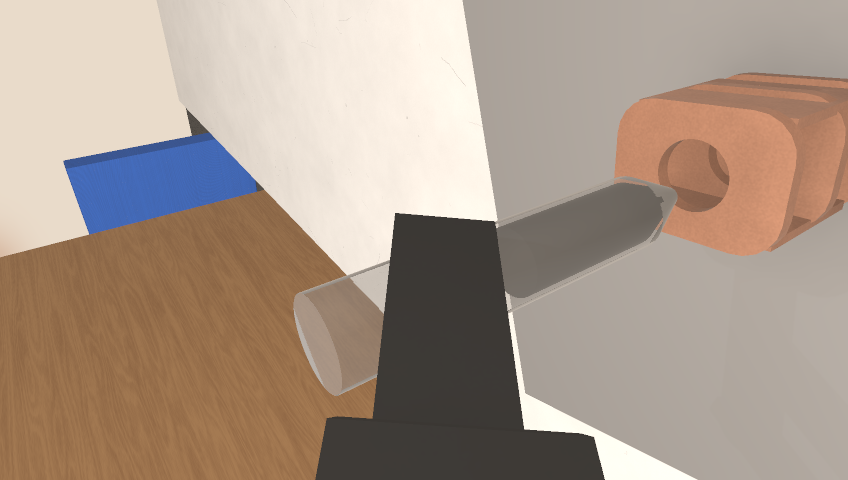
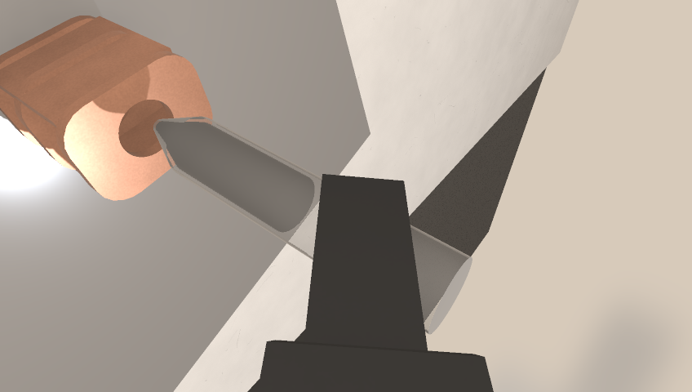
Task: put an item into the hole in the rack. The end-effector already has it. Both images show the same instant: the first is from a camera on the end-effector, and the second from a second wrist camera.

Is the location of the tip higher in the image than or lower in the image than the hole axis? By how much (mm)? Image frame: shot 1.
lower, 2.8 mm

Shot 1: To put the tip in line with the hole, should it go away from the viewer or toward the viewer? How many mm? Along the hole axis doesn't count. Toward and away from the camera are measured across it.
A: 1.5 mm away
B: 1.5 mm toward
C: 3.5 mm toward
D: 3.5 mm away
C
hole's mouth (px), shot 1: (691, 176)
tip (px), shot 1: (669, 195)
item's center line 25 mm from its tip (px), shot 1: (613, 219)
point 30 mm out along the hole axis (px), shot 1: (626, 202)
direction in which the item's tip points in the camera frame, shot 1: [0.82, -0.29, 0.49]
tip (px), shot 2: (159, 126)
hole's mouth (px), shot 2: (147, 128)
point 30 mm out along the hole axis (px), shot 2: (202, 161)
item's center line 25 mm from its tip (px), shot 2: (207, 154)
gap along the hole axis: 8.3 mm
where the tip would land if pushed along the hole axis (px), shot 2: (145, 117)
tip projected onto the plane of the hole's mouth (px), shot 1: (685, 189)
